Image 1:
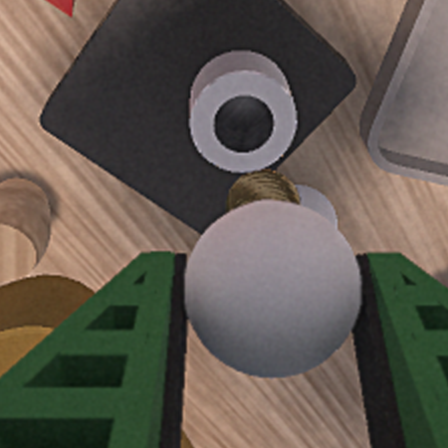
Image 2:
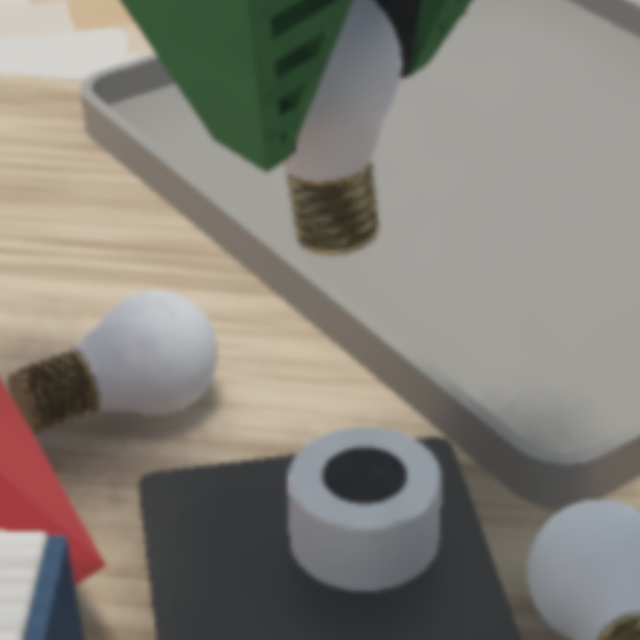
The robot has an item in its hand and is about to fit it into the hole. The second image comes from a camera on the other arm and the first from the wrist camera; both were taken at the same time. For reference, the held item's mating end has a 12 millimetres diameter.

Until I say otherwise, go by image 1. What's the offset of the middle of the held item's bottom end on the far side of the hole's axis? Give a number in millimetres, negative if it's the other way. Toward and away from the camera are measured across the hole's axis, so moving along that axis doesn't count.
-4.9
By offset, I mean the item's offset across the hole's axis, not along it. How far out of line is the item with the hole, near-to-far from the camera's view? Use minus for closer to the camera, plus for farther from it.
-4.9 mm
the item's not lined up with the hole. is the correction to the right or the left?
to the left
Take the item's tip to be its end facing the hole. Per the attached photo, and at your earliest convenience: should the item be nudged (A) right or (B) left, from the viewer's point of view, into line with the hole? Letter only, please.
B
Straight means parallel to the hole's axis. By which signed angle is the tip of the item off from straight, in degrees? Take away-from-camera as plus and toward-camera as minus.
+6.0°
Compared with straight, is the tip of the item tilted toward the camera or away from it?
The tip is tilted 6.0° away from the camera.
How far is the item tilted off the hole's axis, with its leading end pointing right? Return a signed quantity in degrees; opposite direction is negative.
1.8
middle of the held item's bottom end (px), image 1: (262, 202)
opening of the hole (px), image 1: (243, 124)
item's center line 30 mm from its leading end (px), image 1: (273, 309)
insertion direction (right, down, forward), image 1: [-0.05, -0.62, 0.78]
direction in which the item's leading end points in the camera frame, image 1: [-0.01, -0.55, 0.84]
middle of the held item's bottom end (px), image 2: (338, 234)
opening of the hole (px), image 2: (364, 474)
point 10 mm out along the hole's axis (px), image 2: (364, 424)
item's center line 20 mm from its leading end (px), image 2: (320, 104)
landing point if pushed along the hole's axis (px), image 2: (340, 459)
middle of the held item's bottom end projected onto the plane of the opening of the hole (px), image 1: (245, 102)
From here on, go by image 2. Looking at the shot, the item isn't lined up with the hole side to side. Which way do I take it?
Right
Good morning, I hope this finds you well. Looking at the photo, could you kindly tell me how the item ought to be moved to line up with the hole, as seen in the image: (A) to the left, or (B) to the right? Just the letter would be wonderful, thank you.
B
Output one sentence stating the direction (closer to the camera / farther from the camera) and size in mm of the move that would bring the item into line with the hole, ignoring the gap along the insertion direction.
Move it 3.4 mm closer to the camera.
